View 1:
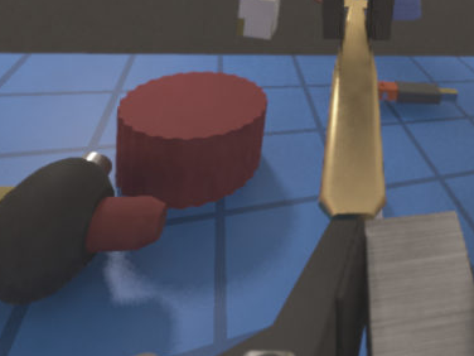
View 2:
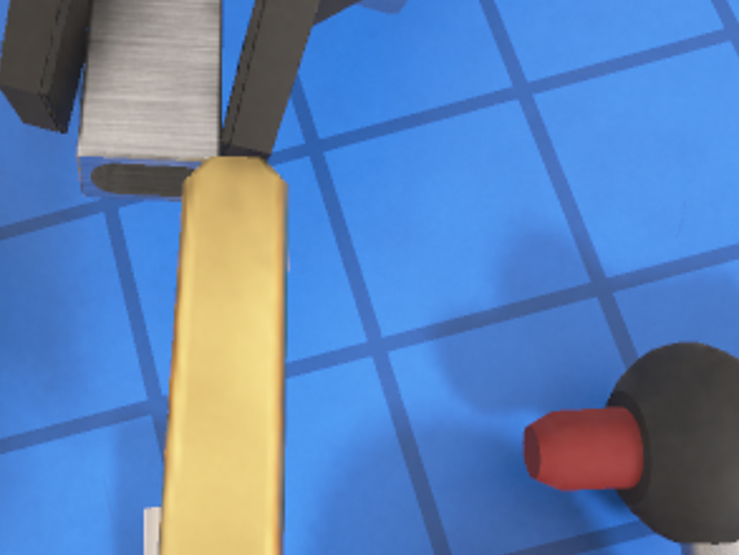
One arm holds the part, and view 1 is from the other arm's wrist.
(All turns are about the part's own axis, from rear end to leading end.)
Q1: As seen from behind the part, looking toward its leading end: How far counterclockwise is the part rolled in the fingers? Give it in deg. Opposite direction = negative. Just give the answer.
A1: 0
